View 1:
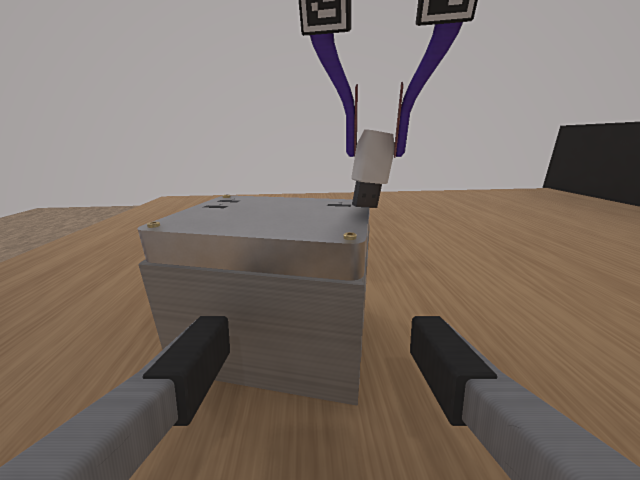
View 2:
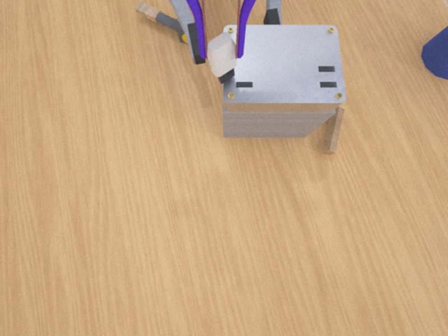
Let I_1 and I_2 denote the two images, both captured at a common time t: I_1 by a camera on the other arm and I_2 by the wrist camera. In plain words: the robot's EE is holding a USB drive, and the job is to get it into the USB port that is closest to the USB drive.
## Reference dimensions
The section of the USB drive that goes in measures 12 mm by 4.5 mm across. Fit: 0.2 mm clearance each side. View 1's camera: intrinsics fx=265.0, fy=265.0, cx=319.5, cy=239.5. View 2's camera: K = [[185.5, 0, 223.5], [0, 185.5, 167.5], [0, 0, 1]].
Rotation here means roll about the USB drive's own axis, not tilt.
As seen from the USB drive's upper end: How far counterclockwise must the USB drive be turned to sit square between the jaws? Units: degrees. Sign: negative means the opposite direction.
-31
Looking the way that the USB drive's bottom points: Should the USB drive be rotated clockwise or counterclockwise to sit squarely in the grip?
Clockwise
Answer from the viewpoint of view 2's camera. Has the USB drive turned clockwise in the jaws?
No
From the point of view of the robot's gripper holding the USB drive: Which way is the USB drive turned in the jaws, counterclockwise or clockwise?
Counterclockwise
